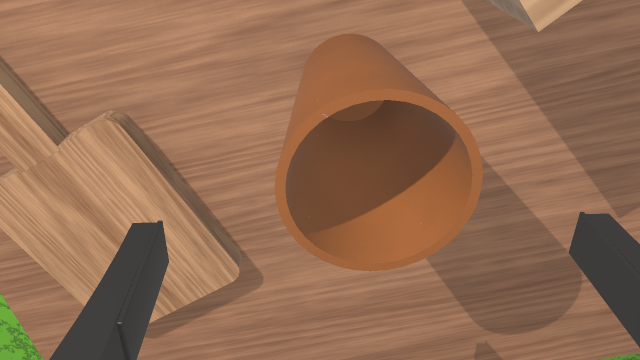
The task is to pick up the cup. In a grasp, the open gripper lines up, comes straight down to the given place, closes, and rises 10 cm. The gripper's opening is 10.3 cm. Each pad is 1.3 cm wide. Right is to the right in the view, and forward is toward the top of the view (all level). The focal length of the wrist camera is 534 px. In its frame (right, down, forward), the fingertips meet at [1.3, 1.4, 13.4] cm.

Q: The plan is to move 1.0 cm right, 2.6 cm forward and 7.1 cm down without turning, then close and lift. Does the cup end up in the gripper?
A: No.

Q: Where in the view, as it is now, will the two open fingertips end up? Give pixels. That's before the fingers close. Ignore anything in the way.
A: [227, 56] and [524, 54]

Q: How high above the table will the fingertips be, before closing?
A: 8.2 cm

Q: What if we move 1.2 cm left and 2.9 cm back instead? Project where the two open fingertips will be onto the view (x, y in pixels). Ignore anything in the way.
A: [136, 328] and [508, 317]

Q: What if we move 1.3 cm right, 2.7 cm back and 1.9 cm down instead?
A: [234, 276] and [568, 268]

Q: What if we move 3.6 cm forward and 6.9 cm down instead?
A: [194, 29] and [504, 27]

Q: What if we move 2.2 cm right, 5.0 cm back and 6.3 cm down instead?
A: [272, 249] and [527, 244]
